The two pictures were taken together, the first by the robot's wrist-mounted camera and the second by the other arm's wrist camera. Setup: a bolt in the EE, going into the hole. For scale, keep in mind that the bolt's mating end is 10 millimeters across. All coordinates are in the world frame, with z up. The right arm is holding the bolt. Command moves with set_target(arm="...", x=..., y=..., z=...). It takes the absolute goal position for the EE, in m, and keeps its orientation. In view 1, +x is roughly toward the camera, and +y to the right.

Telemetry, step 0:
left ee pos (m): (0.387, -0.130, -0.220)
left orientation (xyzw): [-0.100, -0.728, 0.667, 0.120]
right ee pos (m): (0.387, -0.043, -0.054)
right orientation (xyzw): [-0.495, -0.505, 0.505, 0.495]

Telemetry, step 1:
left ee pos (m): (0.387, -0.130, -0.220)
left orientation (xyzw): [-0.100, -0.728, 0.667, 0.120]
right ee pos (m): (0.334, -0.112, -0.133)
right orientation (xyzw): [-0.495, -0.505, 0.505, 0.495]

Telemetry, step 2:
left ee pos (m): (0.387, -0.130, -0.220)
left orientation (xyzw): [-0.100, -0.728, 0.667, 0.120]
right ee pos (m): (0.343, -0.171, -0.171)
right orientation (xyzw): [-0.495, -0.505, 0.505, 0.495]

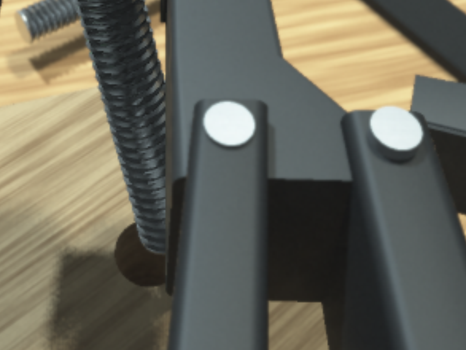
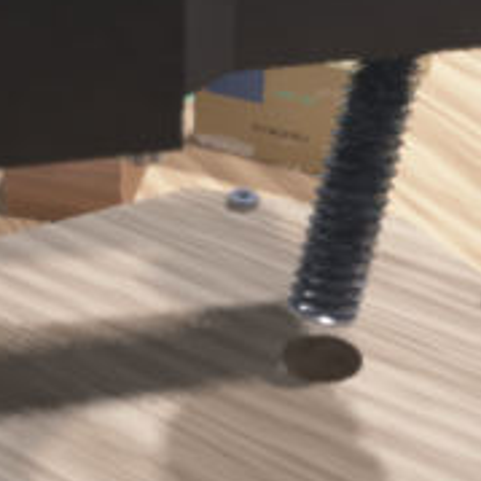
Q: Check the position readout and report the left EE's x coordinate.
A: 0.387
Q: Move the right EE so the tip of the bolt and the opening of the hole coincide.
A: set_target(arm="right", x=0.341, y=-0.174, z=-0.181)
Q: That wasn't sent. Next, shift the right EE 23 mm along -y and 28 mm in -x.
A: set_target(arm="right", x=0.315, y=-0.194, z=-0.171)
